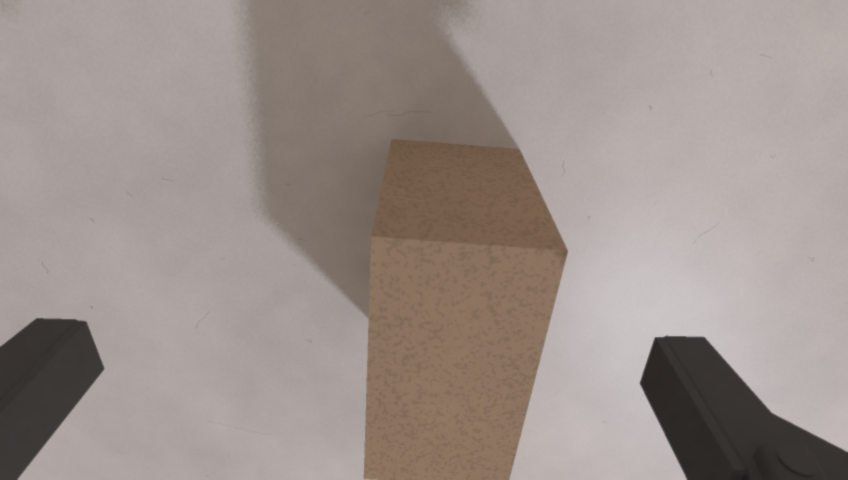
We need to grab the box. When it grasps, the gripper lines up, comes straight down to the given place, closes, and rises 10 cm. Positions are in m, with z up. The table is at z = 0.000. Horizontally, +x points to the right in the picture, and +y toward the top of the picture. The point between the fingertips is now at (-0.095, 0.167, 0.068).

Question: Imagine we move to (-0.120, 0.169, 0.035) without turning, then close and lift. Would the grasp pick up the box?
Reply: No
